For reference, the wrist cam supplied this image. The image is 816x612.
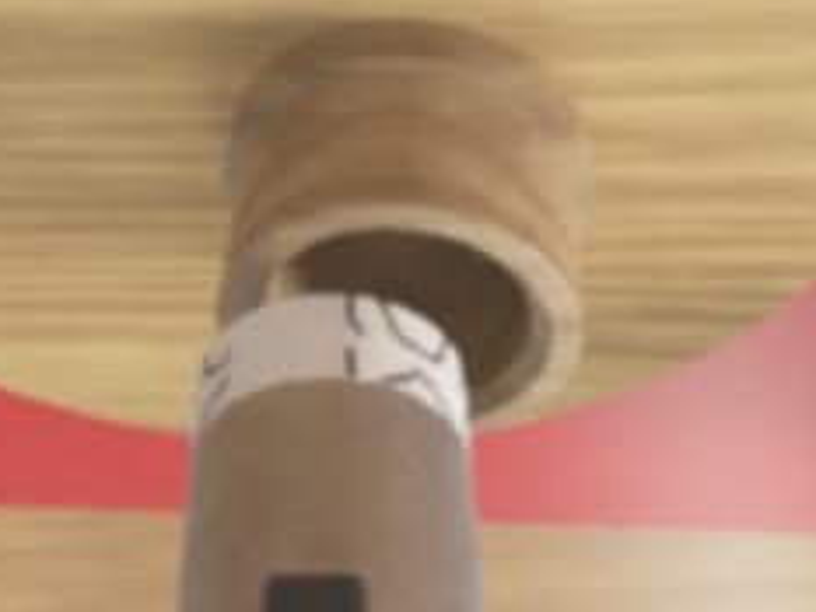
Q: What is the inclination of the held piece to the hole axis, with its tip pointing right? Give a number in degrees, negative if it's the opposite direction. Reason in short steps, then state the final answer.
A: Tip at (329, 384)
10 mm back along its center line: (330, 469)
If it were straight, that would be at (319, 473)
The difference has a component of 9.9 px right
At about 10.81 px/mm, that's 9.9 / 10.81 = 0.9 mm
Its tail end leans asin(0.9 / 10) = 5° that way, so its tip points left
Answer: -5
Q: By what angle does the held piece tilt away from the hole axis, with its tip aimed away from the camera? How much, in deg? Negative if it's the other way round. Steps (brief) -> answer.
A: If it were straight, the held piece would be seen about 53° from end-on
It's seen about 50° from end-on
Its tail end leans 53 - 50 = 3° toward the camera, so its tip points away from the camera
Answer: 3
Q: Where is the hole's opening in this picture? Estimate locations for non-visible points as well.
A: (396, 334)
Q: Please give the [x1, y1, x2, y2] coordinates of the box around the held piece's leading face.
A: [196, 291, 461, 468]
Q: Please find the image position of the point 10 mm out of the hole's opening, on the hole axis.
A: (390, 417)
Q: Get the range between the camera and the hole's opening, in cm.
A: 15.3 cm
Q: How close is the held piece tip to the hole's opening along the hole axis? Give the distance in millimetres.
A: 6.3 mm
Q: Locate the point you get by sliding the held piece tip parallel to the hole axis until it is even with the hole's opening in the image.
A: (334, 333)
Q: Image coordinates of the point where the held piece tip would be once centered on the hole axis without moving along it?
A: (392, 385)
